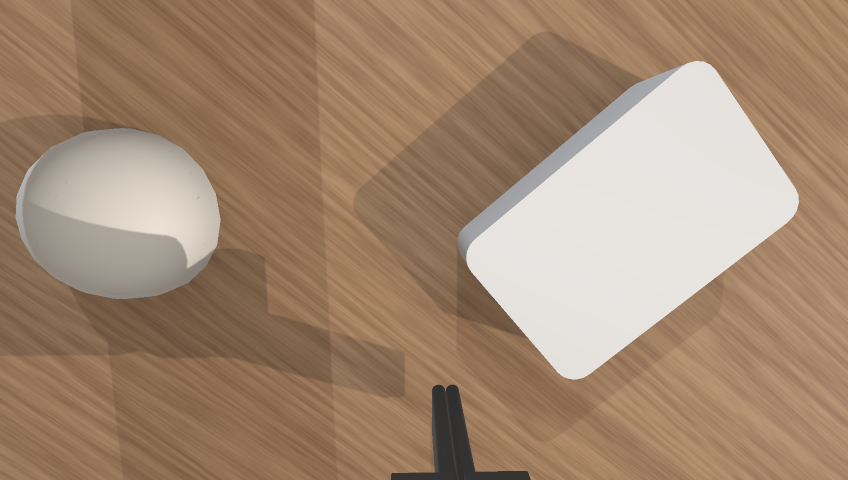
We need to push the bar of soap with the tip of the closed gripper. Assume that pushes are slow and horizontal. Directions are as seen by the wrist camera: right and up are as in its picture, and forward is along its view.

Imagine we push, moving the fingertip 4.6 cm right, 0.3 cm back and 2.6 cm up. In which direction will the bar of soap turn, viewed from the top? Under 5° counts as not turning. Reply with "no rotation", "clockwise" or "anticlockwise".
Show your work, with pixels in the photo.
The push goes from [445, 409] to [584, 334].
In the photo, it goes mostly right.
The center of mass is at [610, 225].
The push's line passes below the center of mass.
Pushing right, below the center of mass, turns it counterclockwise.
Answer: anticlockwise

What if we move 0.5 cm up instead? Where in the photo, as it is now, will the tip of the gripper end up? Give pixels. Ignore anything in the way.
[445, 394]
